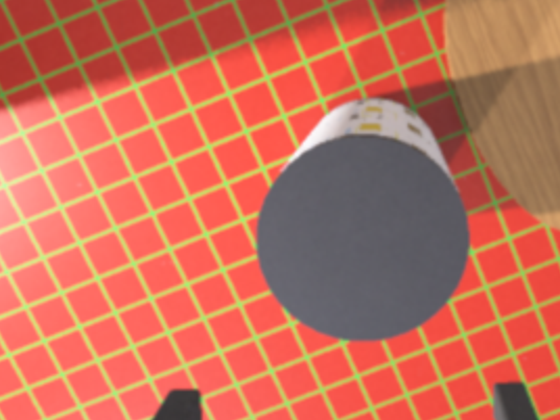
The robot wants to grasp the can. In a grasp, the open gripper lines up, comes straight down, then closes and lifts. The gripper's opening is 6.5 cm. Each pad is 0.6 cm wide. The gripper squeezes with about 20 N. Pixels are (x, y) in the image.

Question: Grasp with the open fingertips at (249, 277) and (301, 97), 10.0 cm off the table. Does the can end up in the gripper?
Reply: No
